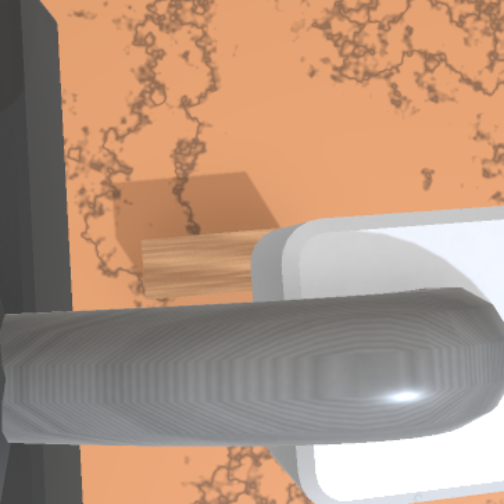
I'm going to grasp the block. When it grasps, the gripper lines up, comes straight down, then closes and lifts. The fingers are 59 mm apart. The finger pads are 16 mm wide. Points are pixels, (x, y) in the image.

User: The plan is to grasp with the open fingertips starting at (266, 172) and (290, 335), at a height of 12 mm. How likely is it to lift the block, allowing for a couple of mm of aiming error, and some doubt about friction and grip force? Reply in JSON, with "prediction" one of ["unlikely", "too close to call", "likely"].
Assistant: {"prediction": "likely"}
